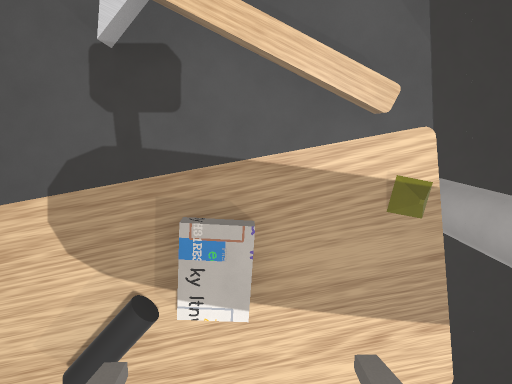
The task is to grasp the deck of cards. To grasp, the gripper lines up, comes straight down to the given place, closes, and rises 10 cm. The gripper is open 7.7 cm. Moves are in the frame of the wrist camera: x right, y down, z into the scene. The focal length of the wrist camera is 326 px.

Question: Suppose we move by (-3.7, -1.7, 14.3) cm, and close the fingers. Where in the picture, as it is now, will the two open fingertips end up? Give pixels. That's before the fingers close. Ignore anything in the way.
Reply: (152, 245) and (251, 244)

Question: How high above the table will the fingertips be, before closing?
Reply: 3.0 cm

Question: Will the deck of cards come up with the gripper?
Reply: No
